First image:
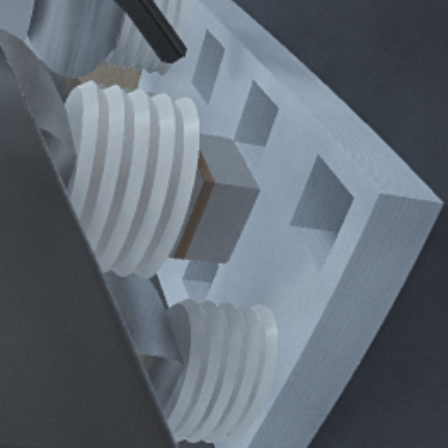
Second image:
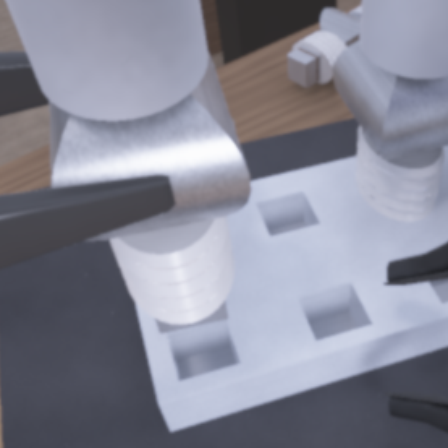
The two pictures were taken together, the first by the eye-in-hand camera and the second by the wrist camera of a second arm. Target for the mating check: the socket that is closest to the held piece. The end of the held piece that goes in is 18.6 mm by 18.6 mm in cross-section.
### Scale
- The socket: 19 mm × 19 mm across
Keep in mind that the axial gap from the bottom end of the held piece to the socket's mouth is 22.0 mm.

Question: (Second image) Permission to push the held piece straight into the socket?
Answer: Not yet. Roll the held piece 4° counterclockwise, as seen from its back end. Then slide it straight in.
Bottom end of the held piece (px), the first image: [232, 200]
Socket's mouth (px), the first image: [319, 212]
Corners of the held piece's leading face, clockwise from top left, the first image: [234, 142], [260, 190], [228, 261], [207, 209]
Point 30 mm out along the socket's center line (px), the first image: [197, 195]
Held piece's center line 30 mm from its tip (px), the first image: [95, 181]
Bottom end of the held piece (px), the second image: [190, 302]
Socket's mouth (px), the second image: [202, 347]
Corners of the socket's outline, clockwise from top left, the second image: [166, 332], [224, 316], [240, 363], [178, 381]
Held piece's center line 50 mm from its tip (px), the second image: [148, 150]
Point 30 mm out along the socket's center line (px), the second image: [184, 282]
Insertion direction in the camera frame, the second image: [0.02, 0.60, 0.80]
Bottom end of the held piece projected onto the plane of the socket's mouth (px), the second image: [202, 347]
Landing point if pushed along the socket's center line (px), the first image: [319, 212]
